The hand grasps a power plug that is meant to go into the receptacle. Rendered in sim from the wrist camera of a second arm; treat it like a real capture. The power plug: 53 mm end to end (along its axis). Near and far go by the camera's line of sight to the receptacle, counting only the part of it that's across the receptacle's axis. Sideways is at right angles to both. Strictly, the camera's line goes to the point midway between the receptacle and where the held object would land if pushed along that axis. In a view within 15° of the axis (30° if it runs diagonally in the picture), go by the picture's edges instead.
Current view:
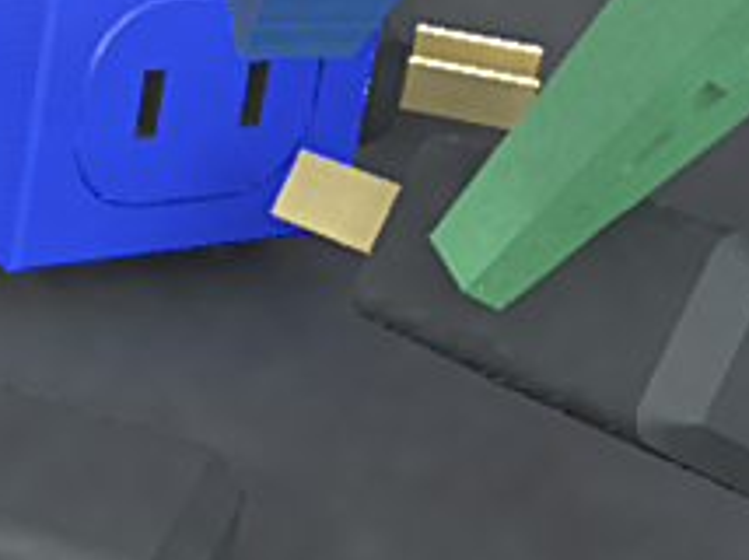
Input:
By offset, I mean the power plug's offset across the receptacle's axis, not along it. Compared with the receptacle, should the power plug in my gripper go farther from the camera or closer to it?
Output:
It should go farther from the camera.

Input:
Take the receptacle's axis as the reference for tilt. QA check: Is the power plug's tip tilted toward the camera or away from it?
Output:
The tip is tilted 6° away from the camera.

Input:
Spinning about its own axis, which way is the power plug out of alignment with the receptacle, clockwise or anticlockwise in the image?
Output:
It's out clockwise.

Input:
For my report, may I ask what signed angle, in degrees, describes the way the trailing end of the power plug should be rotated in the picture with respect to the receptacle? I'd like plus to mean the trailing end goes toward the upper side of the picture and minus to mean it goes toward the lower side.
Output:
-9°
